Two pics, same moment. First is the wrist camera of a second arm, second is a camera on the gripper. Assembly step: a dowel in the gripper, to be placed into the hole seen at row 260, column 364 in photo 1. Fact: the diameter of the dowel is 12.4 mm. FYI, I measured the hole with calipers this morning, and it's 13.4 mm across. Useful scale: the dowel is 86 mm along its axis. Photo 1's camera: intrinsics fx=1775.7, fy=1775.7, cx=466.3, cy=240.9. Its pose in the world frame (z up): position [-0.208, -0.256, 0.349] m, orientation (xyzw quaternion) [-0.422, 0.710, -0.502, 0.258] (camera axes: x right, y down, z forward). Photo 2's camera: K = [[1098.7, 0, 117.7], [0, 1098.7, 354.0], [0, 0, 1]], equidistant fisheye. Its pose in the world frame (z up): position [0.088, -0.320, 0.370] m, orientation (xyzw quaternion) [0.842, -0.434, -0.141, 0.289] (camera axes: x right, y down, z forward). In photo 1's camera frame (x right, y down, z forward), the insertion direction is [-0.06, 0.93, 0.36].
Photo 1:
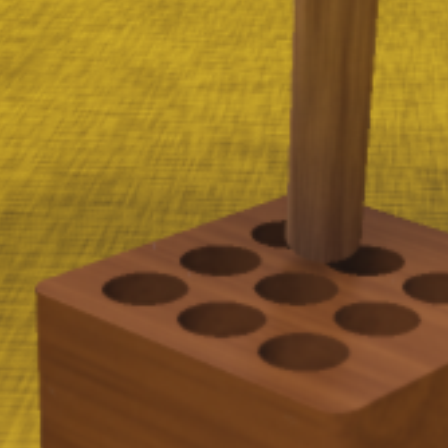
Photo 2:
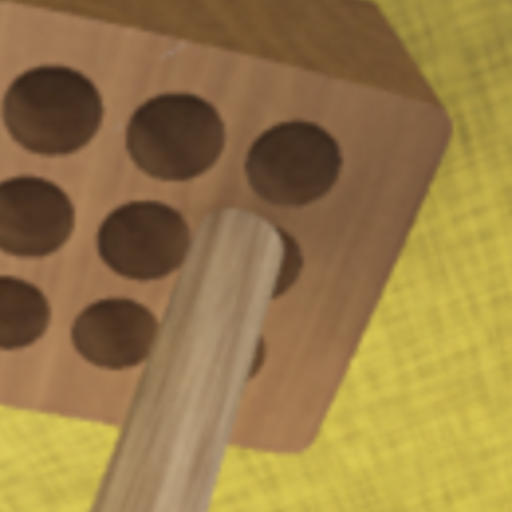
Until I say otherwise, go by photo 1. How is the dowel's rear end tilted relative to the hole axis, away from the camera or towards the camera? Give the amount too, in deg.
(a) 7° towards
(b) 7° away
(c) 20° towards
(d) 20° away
c
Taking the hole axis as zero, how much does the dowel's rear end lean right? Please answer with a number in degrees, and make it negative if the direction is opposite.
1
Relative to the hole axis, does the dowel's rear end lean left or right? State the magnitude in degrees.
1° right
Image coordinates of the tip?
(323, 236)
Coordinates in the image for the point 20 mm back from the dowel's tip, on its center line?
(328, 142)
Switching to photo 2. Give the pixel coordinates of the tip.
(238, 244)
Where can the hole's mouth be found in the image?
(256, 264)
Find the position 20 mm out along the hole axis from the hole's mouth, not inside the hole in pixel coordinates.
(274, 349)
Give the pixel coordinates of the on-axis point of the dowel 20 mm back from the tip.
(204, 348)
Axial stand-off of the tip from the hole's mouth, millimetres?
4 mm
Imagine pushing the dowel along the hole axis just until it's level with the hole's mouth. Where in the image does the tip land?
(235, 229)
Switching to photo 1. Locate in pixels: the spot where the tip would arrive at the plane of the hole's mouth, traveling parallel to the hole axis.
(322, 260)
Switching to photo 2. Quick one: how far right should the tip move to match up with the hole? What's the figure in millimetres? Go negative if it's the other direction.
2
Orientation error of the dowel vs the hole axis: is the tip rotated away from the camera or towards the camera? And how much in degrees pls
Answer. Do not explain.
6° towards
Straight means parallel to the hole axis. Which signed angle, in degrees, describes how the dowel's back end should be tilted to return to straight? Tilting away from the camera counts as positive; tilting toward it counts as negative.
-6°
